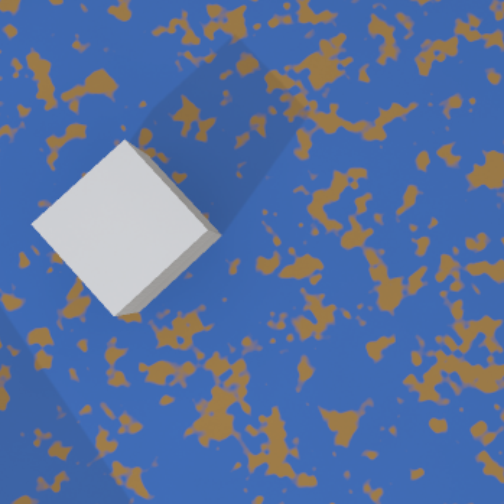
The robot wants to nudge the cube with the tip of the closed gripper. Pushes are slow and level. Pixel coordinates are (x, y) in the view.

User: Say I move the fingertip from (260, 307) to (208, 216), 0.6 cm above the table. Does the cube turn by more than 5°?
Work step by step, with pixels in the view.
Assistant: In the view, it goes mostly up.
The center of mass is at (132, 230). Projected to the push's height, it's at (140, 232).
The push's line passes right of the center of mass.
Pushing up, right of the center of mass, turns it counterclockwise.
Answer: Yes.
